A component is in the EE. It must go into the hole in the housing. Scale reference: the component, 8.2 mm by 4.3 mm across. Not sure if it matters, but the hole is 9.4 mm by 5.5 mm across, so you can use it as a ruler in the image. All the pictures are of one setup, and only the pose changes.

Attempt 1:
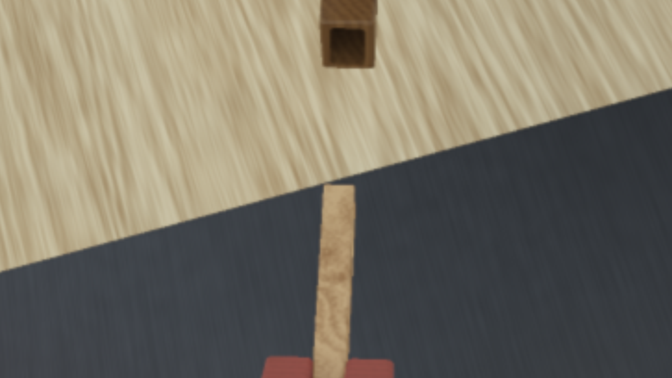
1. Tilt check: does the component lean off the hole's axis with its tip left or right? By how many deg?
0 deg
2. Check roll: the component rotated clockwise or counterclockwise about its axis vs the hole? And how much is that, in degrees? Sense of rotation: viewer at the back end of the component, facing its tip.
0 deg
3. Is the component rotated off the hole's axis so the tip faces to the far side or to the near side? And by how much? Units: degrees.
0 deg

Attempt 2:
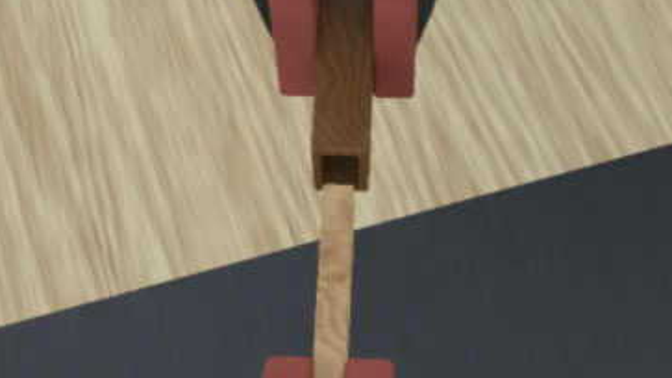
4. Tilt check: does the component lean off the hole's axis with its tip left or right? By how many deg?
0 deg
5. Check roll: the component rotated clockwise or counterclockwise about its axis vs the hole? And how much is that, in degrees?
0 deg
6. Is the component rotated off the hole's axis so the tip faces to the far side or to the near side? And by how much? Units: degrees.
0 deg

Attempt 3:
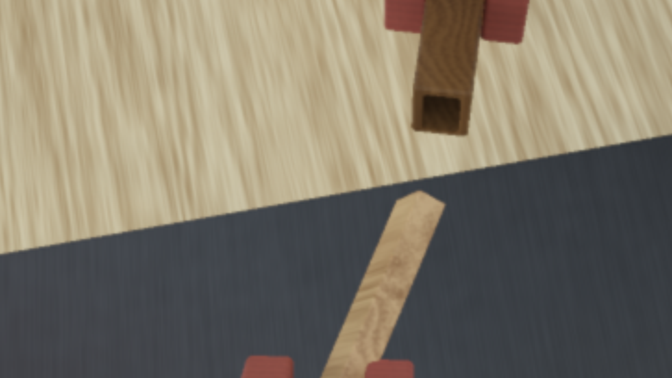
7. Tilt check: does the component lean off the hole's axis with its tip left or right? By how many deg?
Right, 14 deg
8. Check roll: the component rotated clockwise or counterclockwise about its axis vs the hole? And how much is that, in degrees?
Clockwise, 26 deg
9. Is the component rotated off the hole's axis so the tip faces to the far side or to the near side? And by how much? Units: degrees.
Near side, 6 deg

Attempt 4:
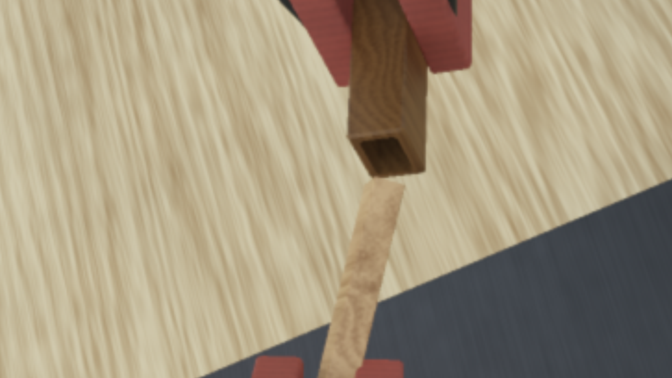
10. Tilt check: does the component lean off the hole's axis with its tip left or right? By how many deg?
Right, 11 deg
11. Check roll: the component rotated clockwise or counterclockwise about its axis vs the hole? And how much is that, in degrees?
Clockwise, 30 deg
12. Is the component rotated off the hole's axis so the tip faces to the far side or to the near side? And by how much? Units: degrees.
Near side, 19 deg
